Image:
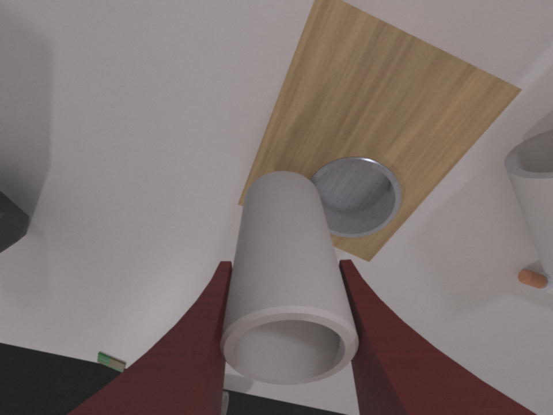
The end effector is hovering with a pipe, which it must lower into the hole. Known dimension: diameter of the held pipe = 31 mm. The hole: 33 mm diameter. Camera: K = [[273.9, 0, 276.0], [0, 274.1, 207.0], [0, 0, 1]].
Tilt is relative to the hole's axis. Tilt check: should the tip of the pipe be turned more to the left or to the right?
right

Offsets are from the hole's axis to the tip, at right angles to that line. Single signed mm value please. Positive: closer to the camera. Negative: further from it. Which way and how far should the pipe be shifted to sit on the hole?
3

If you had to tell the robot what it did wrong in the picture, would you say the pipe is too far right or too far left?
I'd say it's too far left.

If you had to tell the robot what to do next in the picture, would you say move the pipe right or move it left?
I'd say move it right.
